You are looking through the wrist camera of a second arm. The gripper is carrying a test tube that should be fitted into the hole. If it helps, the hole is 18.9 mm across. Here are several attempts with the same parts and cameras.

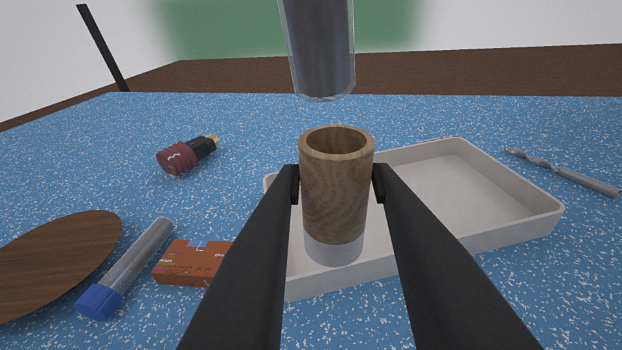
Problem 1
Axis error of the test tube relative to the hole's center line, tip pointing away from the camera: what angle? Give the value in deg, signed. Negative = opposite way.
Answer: 9
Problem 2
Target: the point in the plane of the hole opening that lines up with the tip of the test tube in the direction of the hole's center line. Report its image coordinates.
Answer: (325, 139)

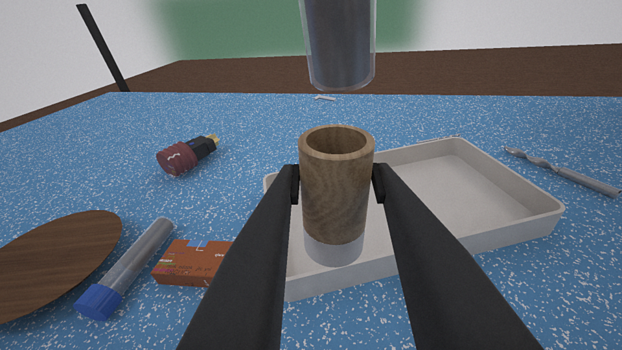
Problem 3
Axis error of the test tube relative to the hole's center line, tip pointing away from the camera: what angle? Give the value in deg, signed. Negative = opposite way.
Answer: 9
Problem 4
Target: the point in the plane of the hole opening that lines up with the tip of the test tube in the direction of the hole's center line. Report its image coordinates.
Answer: (339, 142)
